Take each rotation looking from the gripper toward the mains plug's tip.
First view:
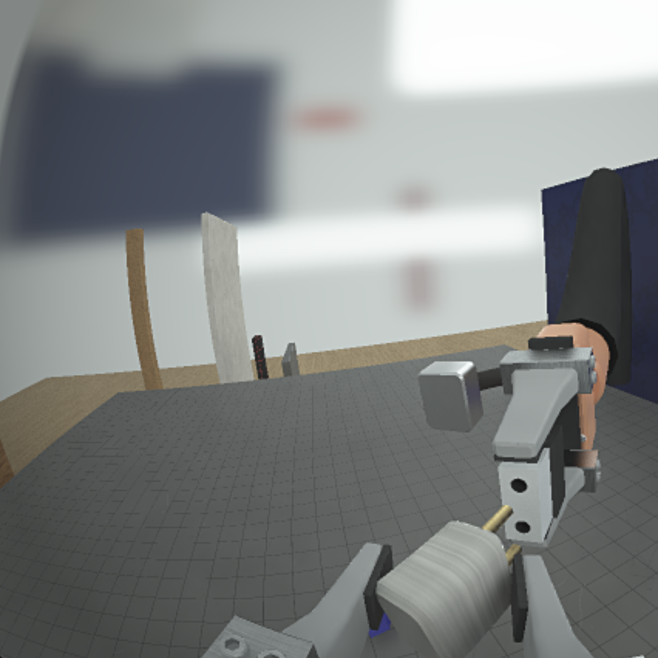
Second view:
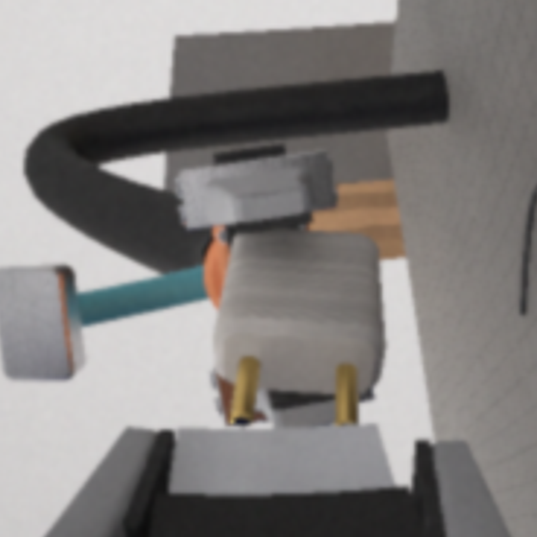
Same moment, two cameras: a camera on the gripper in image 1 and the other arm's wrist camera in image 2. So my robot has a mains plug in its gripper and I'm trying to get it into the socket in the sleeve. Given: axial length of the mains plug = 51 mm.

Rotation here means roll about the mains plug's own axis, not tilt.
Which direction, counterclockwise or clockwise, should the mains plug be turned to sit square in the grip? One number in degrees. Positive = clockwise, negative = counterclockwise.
17

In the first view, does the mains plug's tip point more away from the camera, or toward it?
away

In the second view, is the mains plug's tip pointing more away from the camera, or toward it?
toward

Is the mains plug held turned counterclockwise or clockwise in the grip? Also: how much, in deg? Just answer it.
counterclockwise, 17°
